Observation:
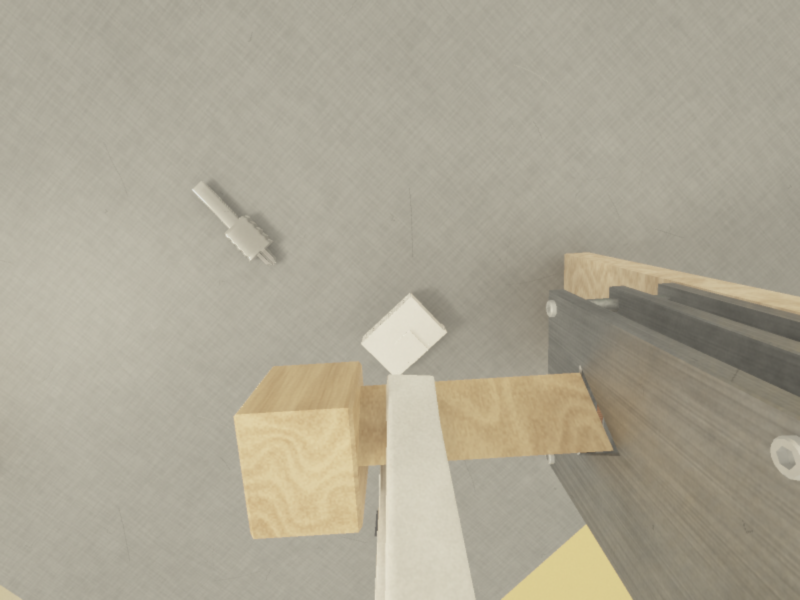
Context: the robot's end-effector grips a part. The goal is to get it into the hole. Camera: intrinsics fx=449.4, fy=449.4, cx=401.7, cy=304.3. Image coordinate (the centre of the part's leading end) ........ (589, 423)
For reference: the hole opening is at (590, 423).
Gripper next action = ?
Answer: It's lined up and straight, so push it straight in.
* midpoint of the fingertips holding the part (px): (405, 410)
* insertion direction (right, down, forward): [1.00, -0.06, 0.01]
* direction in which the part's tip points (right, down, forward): [1.00, -0.06, 0.01]
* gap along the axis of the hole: 0.5 mm
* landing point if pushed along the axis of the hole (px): (590, 423)
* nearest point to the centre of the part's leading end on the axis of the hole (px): (589, 424)
